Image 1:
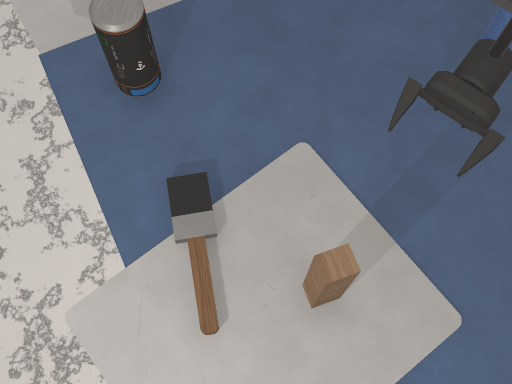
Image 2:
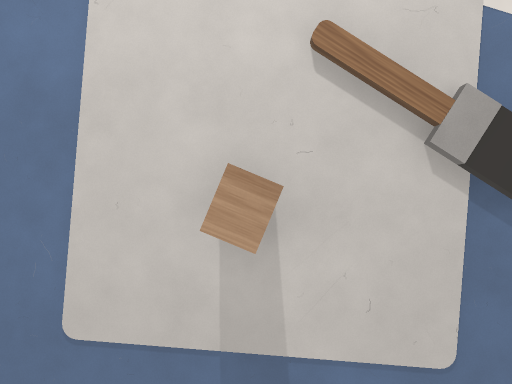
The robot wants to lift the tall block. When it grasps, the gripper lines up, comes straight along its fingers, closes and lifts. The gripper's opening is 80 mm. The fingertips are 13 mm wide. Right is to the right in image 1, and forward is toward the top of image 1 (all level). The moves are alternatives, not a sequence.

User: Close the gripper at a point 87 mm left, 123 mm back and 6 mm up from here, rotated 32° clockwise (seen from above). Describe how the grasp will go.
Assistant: The fingers miss it, and close on air.

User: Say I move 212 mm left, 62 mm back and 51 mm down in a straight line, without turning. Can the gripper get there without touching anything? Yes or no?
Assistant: No

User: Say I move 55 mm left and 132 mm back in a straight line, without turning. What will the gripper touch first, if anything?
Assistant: Nothing

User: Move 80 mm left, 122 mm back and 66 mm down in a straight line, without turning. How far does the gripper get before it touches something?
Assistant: About 82 mm

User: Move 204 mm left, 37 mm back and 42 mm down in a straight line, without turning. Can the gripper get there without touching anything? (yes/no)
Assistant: no
